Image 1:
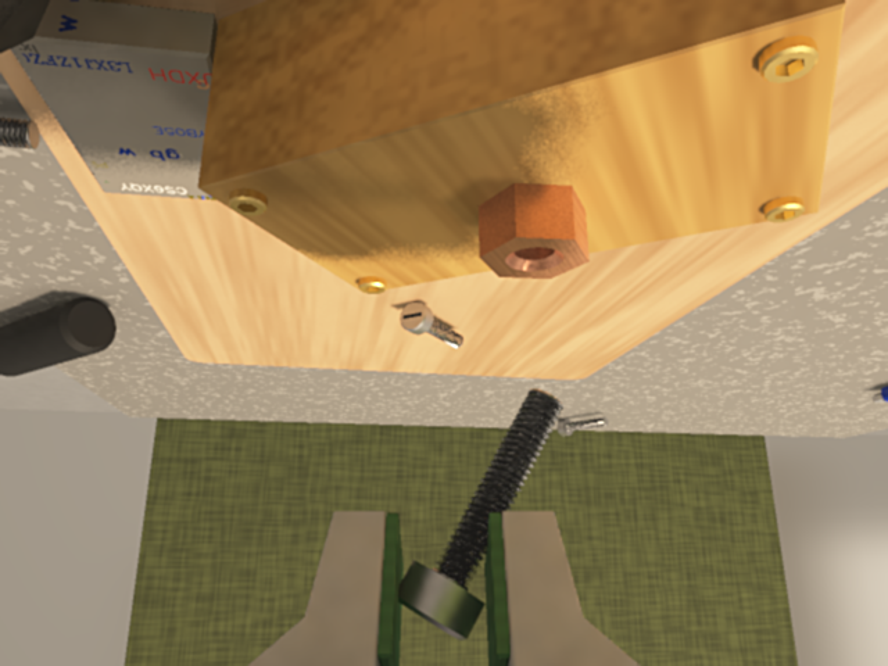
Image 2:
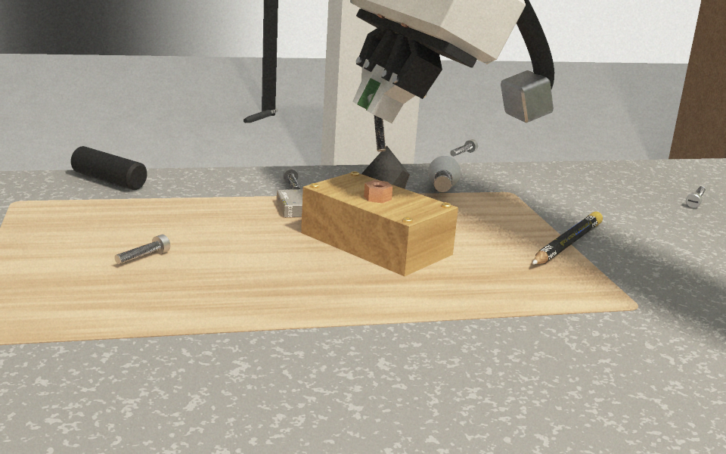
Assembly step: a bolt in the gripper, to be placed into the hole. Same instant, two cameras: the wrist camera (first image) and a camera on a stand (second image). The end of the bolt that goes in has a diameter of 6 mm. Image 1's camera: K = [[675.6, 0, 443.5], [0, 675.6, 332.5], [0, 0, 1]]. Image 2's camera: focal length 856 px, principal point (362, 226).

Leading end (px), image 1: (546, 398)
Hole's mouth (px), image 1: (534, 259)
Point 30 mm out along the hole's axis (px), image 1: (543, 445)
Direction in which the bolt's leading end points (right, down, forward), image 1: [0.50, -0.81, 0.32]
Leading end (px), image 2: (381, 150)
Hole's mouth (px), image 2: (378, 184)
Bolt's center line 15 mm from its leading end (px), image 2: (379, 127)
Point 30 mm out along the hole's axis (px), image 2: (382, 139)
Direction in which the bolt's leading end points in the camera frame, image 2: [0.09, 0.99, -0.12]
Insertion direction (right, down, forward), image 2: [-0.06, 0.93, 0.37]
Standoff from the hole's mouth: 22.9 mm
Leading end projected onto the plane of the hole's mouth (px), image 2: (378, 185)
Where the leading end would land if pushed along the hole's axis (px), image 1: (540, 260)
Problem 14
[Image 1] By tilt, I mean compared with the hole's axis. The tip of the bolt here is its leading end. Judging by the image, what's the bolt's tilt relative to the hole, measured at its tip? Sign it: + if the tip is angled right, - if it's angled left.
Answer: 29°
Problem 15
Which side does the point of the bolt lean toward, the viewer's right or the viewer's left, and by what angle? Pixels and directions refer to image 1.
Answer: The viewer's right, 29°
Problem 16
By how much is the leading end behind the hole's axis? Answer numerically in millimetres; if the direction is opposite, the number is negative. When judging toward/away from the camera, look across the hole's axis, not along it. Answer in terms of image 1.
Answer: 0.3
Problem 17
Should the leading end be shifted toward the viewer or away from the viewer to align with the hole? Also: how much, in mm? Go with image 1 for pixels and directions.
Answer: 0.3 mm toward
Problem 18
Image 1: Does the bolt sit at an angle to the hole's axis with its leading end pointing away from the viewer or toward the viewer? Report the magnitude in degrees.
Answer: 9° away
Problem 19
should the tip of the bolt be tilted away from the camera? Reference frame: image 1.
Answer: no
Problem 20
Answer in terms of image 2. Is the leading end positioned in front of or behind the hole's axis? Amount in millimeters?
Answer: 0.9 mm in front
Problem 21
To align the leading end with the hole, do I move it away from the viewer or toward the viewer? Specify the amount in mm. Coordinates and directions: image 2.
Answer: 0.9 mm away
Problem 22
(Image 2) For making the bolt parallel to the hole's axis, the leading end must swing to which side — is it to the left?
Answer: Yes
